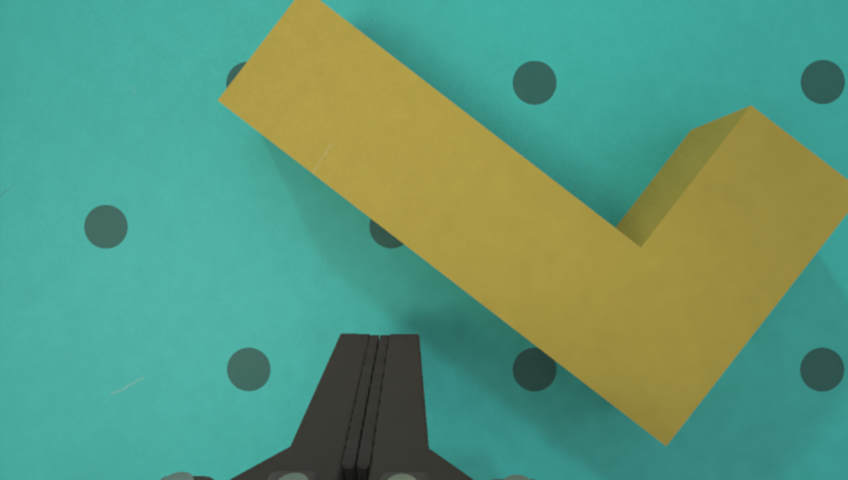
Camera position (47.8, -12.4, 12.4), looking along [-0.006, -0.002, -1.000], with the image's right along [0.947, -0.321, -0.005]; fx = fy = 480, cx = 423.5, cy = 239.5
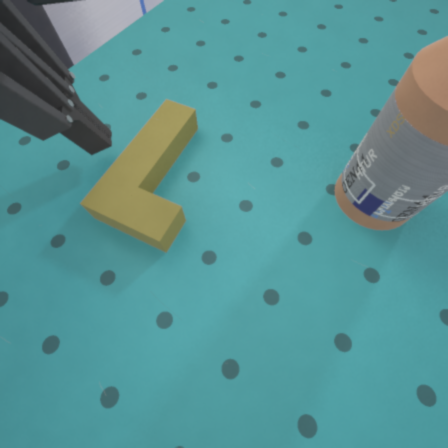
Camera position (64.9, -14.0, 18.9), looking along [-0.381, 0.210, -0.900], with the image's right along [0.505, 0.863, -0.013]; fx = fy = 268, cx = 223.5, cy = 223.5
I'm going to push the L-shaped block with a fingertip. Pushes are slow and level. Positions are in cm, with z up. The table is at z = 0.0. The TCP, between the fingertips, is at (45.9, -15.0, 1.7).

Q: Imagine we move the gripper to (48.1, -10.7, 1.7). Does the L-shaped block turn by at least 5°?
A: Yes.

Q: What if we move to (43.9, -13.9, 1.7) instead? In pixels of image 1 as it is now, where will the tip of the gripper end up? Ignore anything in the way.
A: (283, 356)
